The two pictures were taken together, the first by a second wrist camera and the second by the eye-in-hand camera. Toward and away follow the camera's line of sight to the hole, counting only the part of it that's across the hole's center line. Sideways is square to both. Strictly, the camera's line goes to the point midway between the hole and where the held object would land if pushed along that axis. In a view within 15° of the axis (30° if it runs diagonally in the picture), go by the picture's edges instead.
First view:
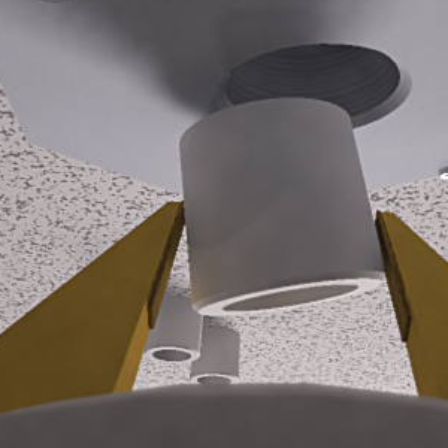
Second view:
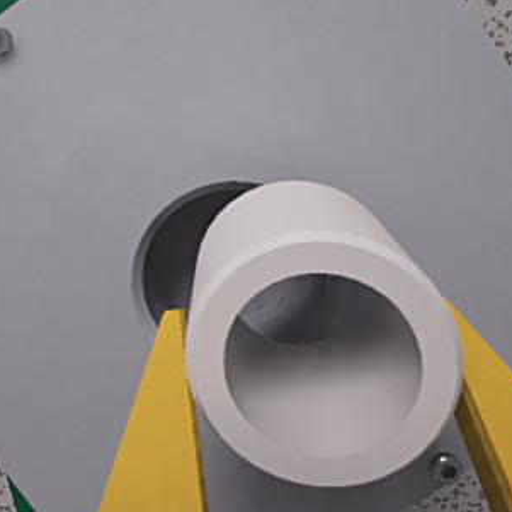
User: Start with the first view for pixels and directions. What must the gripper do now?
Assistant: Tilt the held insert's rear end 6° to the left, pivoting on its leading end. Shift the held insert 10 mm to the right and 3 mm nearer to the camera. Then slide it straight in.
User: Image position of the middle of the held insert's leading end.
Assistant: [265, 138]
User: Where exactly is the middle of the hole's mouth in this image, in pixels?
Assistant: [313, 97]
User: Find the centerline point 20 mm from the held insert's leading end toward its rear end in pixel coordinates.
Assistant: [281, 236]
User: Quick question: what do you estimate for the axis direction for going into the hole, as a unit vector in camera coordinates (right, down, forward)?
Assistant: [-0.05, -0.90, 0.44]
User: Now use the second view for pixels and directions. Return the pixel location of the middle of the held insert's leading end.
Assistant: [295, 277]
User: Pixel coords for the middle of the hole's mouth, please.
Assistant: [234, 283]
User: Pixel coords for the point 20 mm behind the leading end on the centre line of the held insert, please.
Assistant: [309, 327]
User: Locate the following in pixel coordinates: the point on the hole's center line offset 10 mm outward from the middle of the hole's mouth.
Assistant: [241, 305]
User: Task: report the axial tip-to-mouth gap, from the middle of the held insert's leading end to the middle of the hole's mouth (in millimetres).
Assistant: 7
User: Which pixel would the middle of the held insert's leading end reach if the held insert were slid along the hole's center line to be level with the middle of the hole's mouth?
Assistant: [287, 263]
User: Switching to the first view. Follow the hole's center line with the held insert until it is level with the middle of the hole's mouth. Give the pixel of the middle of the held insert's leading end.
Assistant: [264, 106]
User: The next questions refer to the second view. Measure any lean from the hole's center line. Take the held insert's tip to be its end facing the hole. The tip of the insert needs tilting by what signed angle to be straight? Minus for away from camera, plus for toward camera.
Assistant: +3°
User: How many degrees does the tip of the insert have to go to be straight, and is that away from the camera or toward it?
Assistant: 3°, toward the camera
